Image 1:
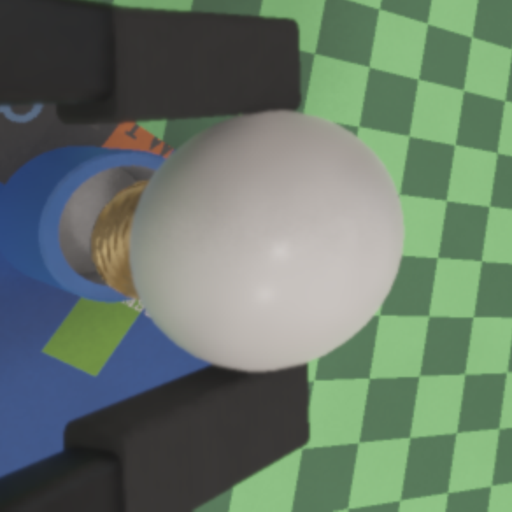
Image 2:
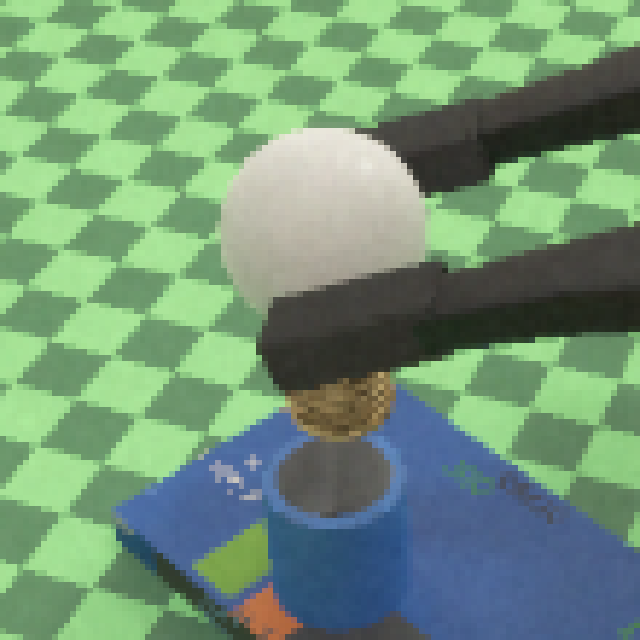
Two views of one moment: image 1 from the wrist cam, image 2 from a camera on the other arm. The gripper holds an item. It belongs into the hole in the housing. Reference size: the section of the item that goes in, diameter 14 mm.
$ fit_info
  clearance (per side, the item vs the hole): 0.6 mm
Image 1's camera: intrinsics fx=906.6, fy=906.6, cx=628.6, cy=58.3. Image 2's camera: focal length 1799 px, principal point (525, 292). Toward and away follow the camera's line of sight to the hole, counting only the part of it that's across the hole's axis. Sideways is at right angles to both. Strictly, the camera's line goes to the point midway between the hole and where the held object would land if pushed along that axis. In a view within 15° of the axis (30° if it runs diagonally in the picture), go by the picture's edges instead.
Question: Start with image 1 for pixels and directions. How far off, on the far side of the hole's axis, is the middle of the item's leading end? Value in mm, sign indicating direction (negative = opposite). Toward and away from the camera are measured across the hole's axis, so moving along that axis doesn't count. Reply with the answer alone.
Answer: -1
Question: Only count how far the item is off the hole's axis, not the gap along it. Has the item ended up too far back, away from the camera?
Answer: No
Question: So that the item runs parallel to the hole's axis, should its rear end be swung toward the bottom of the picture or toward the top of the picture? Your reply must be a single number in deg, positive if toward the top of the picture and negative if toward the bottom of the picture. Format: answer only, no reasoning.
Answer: -5
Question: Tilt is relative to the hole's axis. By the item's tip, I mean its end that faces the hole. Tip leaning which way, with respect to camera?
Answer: Away from the camera.
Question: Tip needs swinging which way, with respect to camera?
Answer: Toward the camera.
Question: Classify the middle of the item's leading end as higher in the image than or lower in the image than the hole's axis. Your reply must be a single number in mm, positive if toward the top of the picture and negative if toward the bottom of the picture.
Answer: -1
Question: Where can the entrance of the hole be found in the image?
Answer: (126, 225)
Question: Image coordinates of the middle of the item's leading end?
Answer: (152, 239)
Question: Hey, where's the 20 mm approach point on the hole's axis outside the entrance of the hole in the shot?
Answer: (194, 240)
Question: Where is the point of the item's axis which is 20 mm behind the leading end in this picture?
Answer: (230, 237)
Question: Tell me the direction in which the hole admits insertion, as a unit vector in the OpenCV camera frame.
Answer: [-0.75, 0.04, 0.66]
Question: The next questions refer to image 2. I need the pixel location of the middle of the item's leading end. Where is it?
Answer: (341, 403)
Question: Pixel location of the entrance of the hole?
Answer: (334, 475)
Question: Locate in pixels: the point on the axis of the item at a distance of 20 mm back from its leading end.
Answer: (330, 289)
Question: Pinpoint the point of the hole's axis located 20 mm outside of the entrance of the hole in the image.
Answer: (325, 359)
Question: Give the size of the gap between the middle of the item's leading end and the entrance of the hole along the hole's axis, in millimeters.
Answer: 13 mm
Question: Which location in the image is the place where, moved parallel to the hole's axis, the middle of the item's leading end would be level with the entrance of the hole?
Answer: (346, 474)
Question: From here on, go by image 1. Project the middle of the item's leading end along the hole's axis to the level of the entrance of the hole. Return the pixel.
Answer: (113, 229)
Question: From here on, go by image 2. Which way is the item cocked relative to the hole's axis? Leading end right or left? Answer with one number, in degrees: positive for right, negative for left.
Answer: 1
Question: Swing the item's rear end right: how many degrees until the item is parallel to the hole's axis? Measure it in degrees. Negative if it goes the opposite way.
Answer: 1
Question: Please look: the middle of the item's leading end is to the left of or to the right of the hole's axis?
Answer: Right
